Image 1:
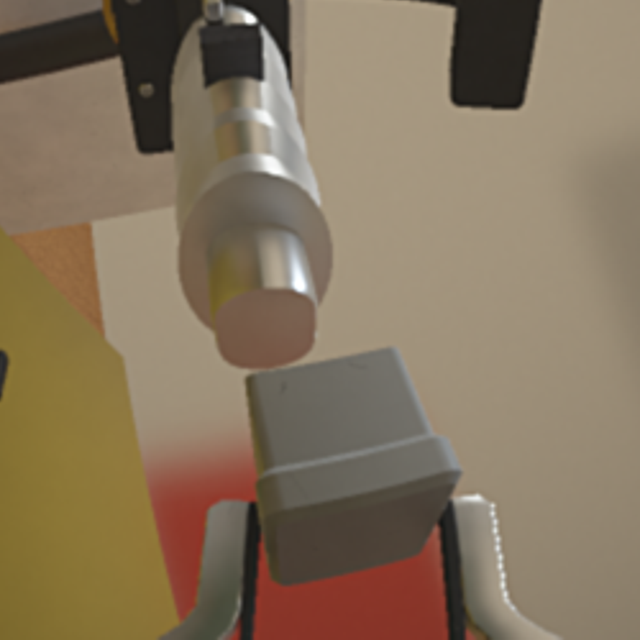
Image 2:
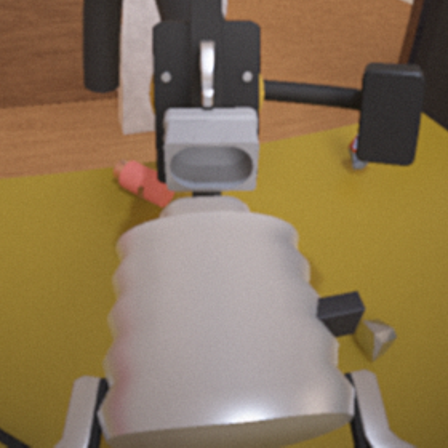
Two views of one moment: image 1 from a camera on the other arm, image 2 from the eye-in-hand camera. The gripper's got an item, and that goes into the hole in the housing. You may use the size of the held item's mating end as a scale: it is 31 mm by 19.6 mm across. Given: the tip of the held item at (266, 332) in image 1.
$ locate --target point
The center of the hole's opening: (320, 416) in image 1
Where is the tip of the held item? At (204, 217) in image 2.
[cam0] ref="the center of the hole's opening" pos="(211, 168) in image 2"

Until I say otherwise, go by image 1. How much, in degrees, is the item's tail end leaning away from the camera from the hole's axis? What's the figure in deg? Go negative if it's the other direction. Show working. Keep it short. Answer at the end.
Tip at (266, 332)
50 mm back along its center line: (238, 157)
If it were straight, that would be at (230, 170)
The difference has a component of 11.3 px nearer to the camera
At about 3.18 px/mm, that's 11.3 / 3.18 = 3.6 mm
Its tail end leans asin(3.6 / 50) = 4° that way, so its tip points further from the camera
So: -4
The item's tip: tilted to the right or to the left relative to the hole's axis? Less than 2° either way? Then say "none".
Left
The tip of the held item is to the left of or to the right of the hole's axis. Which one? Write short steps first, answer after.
Tip at (266, 332), hole at (320, 416)
Gap along the axis ≈ 21.4 mm
Pushed straight in, it lands at (290, 428)
Its miss has a component of 32.7 px to the left
Scale that way ≈ 6.09 px/mm
Offset = 32.7 / 6.09 = 5.4 mm
So: Left
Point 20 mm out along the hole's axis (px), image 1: (294, 326)
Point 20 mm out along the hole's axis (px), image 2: (212, 203)
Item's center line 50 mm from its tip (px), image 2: (220, 342)
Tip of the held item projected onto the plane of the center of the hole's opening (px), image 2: (204, 178)
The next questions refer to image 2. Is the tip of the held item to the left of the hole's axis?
Yes
